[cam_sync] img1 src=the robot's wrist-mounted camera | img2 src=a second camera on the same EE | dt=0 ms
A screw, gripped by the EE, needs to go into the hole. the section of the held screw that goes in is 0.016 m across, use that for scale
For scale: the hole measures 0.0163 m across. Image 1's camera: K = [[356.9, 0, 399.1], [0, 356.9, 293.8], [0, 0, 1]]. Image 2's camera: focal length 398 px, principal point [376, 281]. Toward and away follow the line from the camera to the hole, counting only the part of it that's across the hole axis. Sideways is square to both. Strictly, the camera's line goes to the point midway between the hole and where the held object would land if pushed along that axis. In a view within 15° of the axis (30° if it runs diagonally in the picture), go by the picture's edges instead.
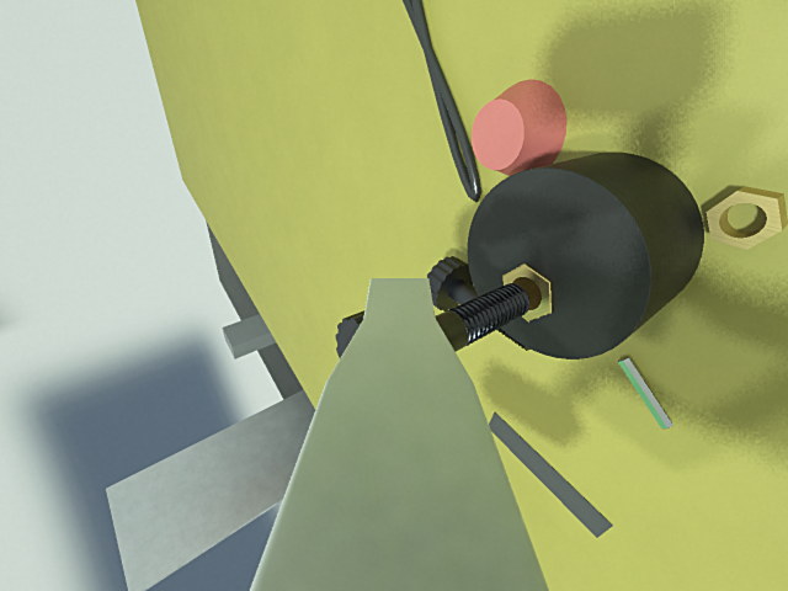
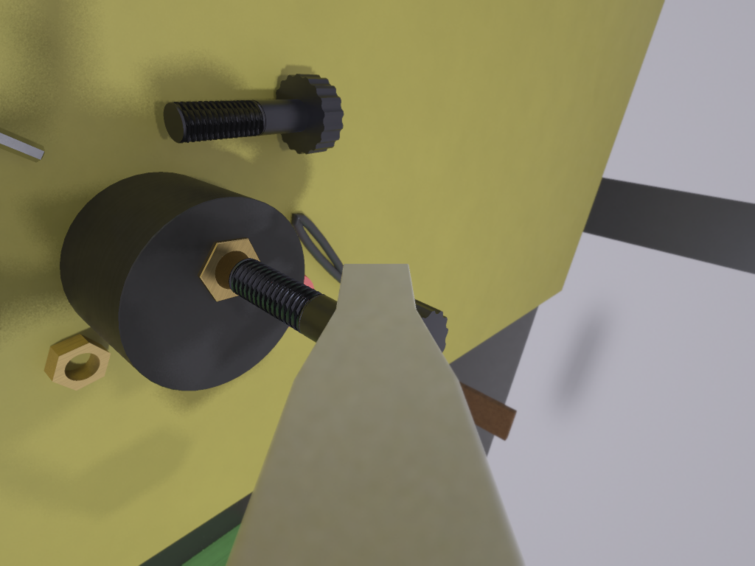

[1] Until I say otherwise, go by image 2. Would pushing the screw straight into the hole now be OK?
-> Yes. It's lined up and straight, so push it straight in.

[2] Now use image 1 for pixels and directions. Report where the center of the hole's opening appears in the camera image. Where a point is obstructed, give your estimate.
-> [525, 293]

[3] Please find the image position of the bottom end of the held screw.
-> [515, 299]

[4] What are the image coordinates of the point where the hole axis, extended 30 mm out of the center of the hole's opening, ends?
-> [481, 317]

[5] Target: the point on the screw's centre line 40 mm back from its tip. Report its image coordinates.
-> [451, 330]

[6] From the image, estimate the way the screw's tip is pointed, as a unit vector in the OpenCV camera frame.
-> [0.79, -0.29, 0.54]

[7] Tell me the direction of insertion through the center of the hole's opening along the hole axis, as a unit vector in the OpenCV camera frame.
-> [0.79, -0.32, 0.52]

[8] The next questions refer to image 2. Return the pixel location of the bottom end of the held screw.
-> [245, 276]

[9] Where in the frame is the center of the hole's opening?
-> [233, 270]

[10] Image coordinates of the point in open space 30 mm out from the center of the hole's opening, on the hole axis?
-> [282, 295]

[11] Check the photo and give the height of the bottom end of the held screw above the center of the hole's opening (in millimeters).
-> 7.7 mm

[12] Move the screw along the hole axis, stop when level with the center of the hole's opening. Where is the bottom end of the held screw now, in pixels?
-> [233, 270]

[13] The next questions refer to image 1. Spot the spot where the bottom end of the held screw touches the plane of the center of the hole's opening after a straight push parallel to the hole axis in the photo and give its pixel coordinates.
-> [525, 293]
